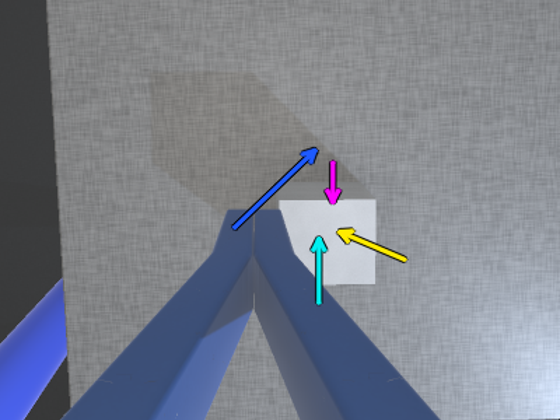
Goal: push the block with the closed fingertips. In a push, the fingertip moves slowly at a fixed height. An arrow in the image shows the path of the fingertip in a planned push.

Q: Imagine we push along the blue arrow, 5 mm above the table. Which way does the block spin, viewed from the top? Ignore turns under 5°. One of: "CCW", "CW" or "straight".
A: CW
